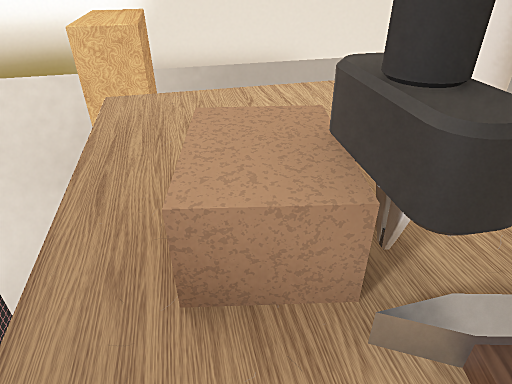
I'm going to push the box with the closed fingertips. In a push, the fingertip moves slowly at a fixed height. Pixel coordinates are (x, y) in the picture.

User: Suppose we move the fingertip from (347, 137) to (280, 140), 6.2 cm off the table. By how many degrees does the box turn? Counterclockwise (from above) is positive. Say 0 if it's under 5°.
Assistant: 19
